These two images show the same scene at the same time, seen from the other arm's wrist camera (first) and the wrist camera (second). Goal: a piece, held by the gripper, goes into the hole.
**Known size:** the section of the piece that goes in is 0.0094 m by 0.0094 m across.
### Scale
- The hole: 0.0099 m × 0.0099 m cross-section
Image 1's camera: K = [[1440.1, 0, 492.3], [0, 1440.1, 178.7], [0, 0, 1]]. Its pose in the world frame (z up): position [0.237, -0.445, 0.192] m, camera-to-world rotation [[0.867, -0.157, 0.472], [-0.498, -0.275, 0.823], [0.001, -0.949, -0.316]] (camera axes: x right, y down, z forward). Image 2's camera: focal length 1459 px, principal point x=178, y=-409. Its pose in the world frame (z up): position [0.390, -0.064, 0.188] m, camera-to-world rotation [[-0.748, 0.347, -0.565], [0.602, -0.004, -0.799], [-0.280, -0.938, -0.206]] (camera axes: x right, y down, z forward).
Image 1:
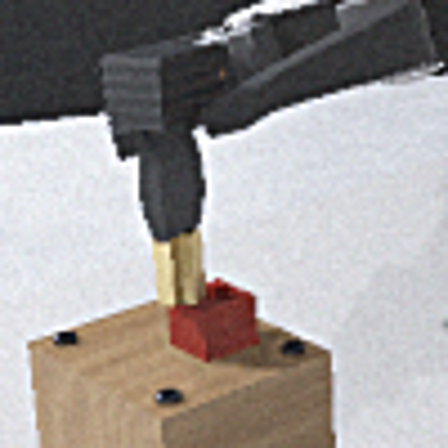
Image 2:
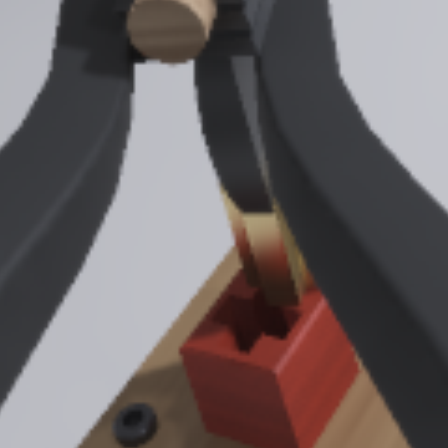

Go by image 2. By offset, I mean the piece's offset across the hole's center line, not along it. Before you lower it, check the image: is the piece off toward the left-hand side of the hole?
No

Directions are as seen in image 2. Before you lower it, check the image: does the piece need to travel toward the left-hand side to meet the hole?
Yes

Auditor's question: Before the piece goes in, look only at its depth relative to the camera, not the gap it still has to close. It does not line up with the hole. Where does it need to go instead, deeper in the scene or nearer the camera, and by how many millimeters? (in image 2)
Nearer the camera, 3.8 mm

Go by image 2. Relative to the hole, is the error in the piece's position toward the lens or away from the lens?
Away from the lens

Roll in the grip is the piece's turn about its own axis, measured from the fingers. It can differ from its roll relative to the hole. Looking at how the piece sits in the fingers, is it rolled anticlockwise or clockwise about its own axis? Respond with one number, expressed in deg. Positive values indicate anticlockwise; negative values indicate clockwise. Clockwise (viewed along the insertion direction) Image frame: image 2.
-13

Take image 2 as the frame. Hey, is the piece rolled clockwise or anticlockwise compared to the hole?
Anticlockwise

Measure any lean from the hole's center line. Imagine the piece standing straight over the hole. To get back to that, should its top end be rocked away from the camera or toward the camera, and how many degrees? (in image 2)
Away from the camera, 5 degrees.

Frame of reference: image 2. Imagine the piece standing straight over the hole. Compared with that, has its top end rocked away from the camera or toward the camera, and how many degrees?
Toward the camera, 5 degrees.

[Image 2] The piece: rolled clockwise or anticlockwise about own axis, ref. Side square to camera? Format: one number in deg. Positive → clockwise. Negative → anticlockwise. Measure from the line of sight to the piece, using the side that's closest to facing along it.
21
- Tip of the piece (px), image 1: x=181, y=298
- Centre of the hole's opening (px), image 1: x=211, y=293
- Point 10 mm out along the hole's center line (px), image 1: x=208, y=247
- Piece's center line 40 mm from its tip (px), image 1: x=165, y=100
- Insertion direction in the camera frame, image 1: [0.00, 0.95, 0.32]
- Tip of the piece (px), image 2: x=291, y=274
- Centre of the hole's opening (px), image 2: x=256, y=316
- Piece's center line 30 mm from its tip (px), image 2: x=228, y=47
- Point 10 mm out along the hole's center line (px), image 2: x=231, y=238
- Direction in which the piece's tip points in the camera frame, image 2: [0.24, 0.93, 0.28]
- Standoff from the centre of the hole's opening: 0.5 mm
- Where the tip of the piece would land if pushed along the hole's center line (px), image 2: x=293, y=278
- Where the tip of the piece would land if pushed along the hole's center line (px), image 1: x=181, y=301

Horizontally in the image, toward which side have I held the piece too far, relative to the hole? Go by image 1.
The left.

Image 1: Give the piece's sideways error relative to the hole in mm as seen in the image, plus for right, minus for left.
-5.8 mm
